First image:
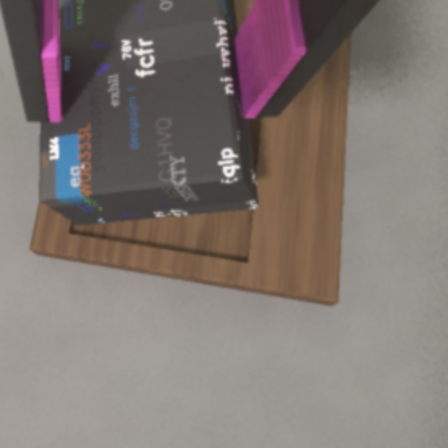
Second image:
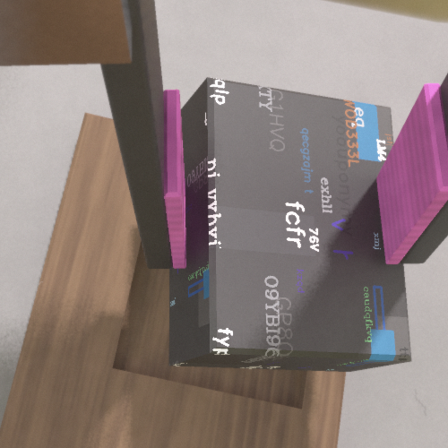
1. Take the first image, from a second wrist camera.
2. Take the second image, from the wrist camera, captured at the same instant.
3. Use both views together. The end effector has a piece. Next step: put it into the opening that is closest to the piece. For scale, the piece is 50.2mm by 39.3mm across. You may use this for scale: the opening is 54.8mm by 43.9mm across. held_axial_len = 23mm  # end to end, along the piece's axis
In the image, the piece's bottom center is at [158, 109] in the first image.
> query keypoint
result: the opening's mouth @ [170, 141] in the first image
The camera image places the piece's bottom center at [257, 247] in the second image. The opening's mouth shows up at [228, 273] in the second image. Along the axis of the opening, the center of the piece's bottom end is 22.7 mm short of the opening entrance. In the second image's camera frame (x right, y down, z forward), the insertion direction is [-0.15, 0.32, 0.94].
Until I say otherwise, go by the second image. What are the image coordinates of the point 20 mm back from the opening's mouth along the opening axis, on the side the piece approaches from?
[247, 249]
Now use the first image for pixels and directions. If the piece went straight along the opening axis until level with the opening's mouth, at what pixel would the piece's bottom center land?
[164, 140]
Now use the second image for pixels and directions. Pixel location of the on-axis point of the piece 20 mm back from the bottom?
[302, 222]
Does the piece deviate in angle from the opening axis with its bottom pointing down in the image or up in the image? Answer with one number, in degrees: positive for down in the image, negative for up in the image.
-2
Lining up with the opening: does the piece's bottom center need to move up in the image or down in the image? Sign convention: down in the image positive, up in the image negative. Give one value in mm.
0
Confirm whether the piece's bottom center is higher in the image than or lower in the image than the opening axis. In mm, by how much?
0 mm
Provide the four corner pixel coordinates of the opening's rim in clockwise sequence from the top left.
[161, 149], [331, 190], [301, 409], [112, 368]
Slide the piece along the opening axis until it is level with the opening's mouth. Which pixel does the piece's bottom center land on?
[235, 275]
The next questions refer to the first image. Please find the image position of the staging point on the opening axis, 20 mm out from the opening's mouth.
[166, 114]
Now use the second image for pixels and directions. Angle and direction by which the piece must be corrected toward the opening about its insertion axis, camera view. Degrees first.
12° clockwise
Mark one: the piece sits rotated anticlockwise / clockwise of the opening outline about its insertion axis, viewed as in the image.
anticlockwise
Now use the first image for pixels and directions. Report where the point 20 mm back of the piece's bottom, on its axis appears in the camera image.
[133, 74]
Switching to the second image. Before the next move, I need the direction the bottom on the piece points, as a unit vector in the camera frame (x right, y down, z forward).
[-0.33, 0.26, 0.90]
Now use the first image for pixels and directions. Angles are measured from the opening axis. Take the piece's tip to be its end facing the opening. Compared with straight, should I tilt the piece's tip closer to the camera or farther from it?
Farther from the camera.
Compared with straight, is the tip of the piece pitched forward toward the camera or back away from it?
The tip is pitched forward toward the camera.
